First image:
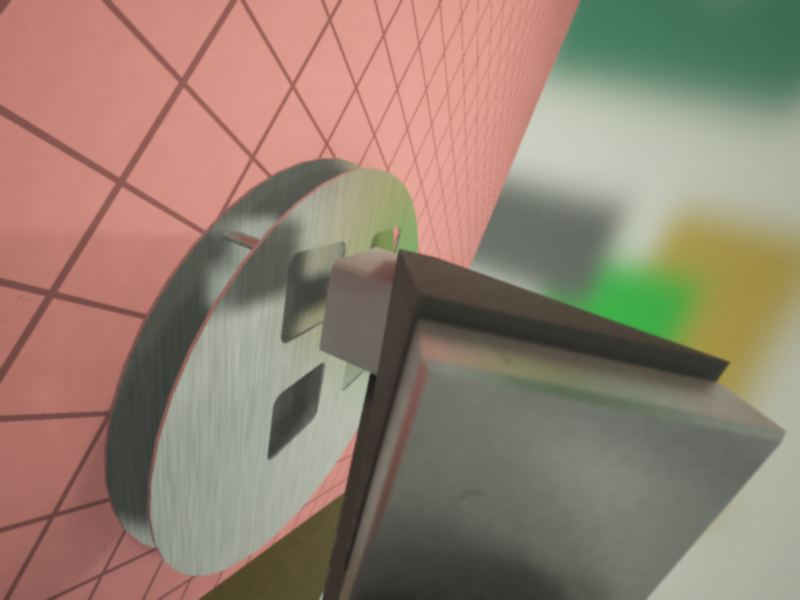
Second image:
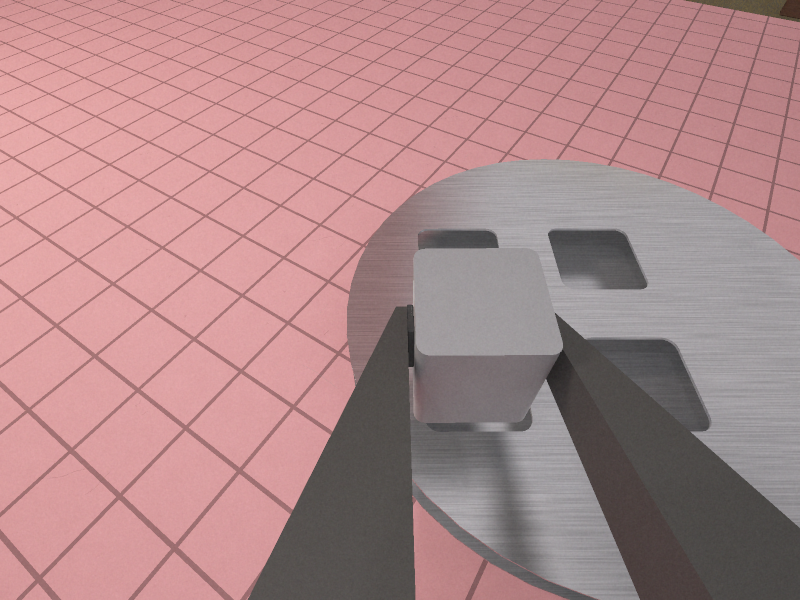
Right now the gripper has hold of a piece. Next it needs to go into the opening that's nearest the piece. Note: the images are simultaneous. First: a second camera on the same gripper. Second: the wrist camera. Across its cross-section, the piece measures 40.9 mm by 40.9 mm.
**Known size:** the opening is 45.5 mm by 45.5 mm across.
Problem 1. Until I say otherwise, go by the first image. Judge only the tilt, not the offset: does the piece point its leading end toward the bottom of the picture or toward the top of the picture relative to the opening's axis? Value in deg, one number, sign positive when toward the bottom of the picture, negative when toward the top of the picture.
0.7
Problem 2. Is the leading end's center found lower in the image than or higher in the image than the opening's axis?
Higher
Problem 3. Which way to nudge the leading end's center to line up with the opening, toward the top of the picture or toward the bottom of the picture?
Down
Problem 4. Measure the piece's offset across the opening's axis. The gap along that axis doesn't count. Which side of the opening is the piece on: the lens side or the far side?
the lens side
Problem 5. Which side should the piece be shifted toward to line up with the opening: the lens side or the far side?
the far side
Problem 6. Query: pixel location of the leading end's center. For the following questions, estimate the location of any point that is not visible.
[350, 296]
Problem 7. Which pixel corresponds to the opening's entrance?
[315, 290]
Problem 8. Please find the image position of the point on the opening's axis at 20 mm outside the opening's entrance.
[350, 304]
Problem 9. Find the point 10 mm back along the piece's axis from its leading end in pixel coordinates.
[370, 303]
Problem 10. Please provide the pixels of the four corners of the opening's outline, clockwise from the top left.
[290, 254], [347, 240], [334, 316], [279, 347]
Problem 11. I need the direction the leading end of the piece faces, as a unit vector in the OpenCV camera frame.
[-0.90, -0.33, 0.28]
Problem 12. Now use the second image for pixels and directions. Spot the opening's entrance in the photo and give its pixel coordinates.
[474, 381]
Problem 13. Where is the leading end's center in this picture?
[464, 372]
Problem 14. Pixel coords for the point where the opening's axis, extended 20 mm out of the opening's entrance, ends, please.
[481, 359]
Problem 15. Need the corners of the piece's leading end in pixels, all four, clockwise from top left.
[411, 329], [509, 328], [526, 422], [413, 422]
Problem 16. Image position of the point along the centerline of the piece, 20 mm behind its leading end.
[471, 345]
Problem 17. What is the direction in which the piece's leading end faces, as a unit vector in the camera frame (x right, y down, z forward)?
[0.01, 0.61, 0.79]
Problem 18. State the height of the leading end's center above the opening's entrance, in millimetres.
22.9
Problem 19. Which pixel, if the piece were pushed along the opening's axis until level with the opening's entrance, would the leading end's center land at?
[458, 396]
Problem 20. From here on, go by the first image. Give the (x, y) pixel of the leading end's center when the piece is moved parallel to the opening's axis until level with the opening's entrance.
[308, 279]
